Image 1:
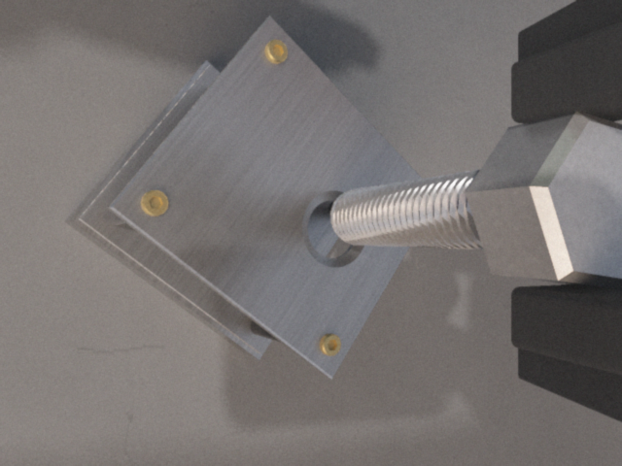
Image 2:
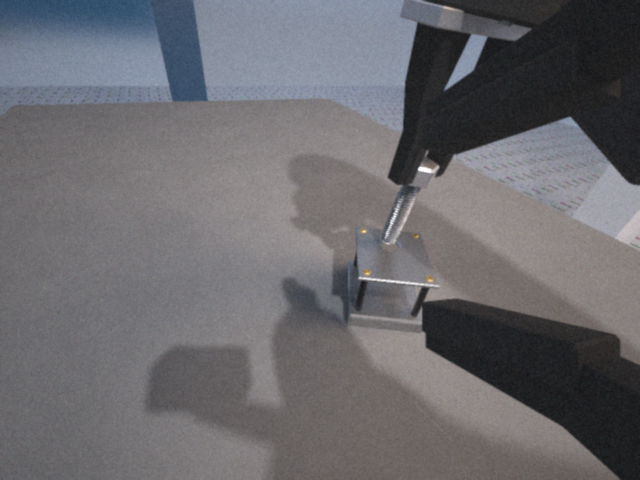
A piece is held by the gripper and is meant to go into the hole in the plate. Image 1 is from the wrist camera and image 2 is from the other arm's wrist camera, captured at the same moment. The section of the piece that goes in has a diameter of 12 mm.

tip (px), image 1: (354,217)
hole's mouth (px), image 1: (335,229)
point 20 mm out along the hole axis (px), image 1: (393,225)
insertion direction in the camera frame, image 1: [-0.50, 0.03, 0.86]
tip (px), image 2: (387,239)
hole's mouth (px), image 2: (390,244)
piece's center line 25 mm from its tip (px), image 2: (399,212)
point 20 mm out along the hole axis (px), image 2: (397,221)
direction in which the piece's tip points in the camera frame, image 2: [-0.17, 0.73, 0.67]
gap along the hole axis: 4.1 mm
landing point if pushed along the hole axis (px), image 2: (386,243)
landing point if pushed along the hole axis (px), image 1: (344,218)
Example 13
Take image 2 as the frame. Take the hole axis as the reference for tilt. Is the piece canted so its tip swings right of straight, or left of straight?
Left
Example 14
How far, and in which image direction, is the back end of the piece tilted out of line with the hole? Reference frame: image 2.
7° to the right
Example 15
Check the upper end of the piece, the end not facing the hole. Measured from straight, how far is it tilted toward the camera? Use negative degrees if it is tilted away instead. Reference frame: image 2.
3°
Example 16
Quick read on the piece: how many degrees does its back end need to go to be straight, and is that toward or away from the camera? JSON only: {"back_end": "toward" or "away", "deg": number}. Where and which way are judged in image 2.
{"back_end": "away", "deg": 3}
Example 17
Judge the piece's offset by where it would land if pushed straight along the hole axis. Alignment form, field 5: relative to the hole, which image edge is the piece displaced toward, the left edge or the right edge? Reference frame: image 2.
Left edge
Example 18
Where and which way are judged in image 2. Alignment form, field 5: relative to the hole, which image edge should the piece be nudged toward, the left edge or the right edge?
Right edge
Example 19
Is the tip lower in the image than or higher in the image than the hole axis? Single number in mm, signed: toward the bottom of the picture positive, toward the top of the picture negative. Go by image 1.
-2.2
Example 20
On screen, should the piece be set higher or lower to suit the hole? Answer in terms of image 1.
lower
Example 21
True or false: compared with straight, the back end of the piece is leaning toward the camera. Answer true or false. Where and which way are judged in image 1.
true
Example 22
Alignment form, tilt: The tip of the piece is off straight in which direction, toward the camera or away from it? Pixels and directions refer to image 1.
The tip is off straight by 8° away from the camera.
